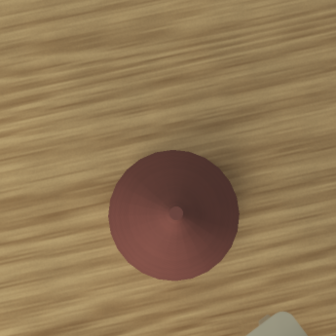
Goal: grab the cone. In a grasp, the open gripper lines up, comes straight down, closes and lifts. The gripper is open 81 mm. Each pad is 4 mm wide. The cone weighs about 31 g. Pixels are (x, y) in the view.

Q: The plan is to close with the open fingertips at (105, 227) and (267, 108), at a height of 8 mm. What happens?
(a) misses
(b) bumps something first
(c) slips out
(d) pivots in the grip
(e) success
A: c
